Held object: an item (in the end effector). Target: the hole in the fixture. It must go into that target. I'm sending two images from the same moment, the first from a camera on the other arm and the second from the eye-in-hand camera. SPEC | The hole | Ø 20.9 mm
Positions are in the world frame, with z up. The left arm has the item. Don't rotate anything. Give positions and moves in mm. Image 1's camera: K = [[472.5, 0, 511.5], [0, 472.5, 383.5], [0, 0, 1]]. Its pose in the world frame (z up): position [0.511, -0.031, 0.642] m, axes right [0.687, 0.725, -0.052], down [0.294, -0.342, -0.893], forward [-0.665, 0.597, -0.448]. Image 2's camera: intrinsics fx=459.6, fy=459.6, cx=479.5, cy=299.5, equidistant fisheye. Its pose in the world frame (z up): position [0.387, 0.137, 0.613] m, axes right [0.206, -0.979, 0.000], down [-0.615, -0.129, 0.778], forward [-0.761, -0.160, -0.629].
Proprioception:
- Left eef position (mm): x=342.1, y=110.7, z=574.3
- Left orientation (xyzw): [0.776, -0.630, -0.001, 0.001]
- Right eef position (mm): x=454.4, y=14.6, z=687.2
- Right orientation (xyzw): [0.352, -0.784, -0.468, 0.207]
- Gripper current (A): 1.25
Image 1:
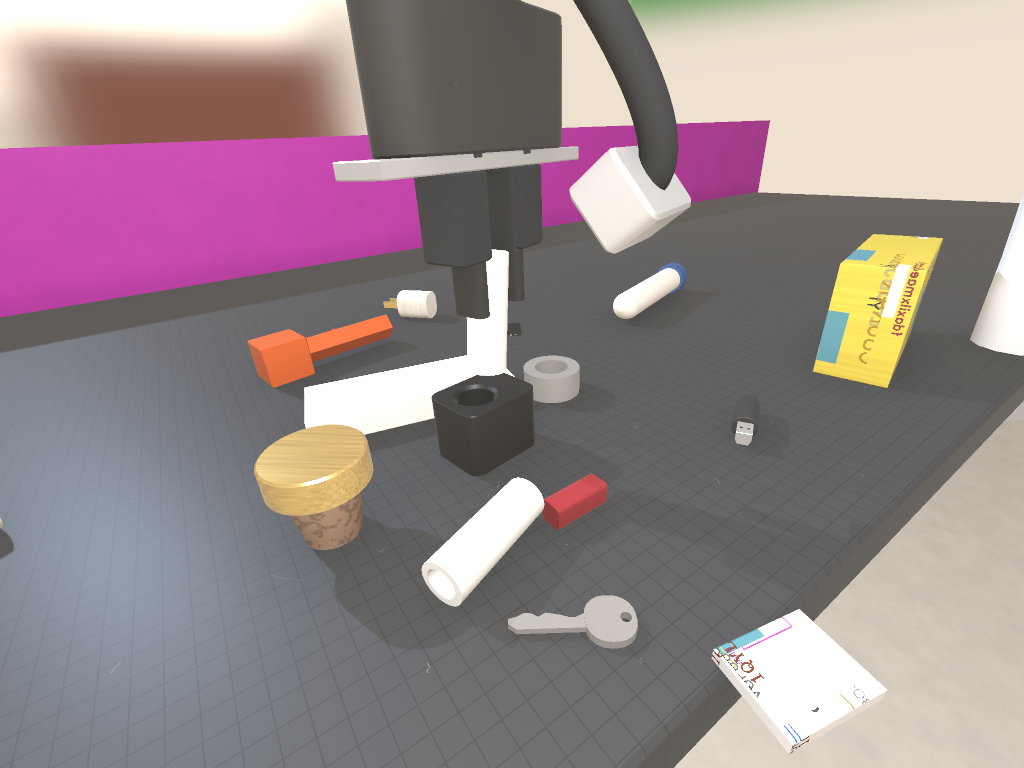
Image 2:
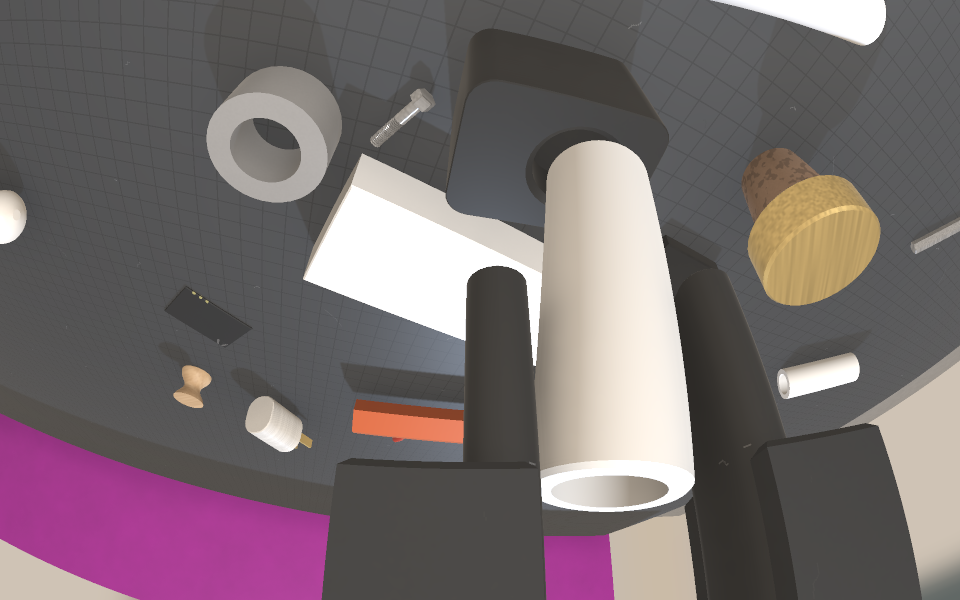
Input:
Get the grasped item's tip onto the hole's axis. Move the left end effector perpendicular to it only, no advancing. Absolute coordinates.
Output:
x=333.2, y=108.8, z=574.3
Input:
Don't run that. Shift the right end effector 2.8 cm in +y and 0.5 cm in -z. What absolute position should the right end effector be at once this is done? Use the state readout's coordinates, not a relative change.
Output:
x=454.4, y=42.6, z=682.2
